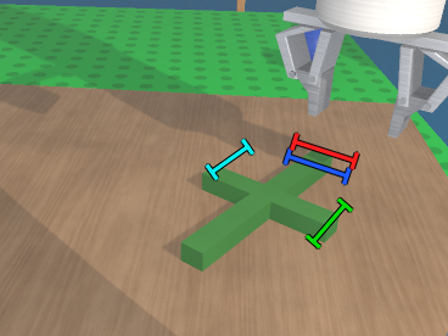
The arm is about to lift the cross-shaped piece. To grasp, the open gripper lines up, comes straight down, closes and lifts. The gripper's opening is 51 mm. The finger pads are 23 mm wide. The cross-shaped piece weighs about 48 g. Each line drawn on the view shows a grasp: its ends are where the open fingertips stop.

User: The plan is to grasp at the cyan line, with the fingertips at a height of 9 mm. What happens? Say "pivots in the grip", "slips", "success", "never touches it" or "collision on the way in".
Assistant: collision on the way in
